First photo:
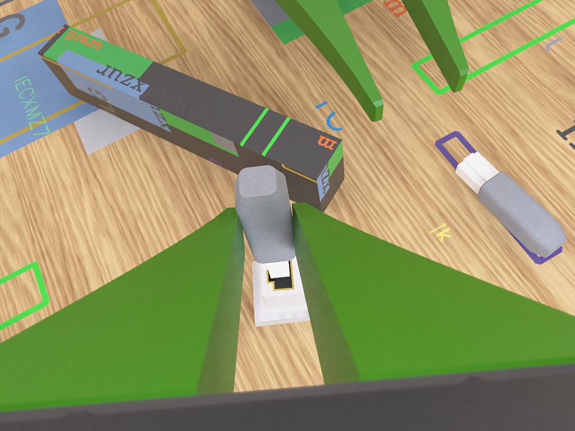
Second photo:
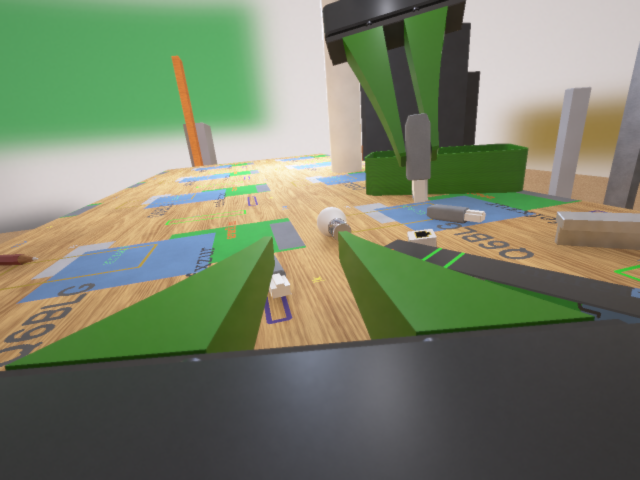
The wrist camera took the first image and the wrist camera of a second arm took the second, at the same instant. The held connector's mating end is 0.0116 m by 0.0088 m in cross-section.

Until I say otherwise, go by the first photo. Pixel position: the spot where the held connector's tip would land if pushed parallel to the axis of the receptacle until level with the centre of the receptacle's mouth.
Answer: [281, 283]
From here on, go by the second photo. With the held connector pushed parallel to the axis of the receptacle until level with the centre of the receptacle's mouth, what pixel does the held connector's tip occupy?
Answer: [421, 232]
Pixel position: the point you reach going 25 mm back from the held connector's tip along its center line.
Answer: [418, 162]
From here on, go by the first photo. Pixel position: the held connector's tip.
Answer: [279, 262]
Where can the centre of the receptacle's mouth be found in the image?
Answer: [282, 274]
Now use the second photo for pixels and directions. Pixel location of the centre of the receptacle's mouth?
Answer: [421, 234]
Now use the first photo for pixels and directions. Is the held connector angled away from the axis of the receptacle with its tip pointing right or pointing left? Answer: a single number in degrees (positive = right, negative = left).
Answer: +4
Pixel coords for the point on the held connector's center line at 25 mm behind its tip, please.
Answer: [270, 230]
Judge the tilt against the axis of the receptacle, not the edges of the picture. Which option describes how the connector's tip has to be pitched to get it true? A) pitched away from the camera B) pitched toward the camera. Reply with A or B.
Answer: A
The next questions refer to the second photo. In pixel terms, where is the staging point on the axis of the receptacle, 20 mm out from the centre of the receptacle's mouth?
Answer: [418, 205]
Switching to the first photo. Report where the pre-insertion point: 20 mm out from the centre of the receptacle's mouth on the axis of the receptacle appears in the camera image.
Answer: [280, 255]
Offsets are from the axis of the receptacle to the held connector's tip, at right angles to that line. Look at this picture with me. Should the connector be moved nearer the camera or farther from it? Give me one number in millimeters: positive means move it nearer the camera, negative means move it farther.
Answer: -3.8 mm
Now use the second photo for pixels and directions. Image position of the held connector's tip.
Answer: [418, 200]
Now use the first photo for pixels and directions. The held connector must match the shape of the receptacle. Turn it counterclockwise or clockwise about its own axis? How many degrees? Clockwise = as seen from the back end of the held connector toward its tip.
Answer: 0°
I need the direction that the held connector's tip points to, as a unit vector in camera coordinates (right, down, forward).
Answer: [0.09, 0.48, 0.87]
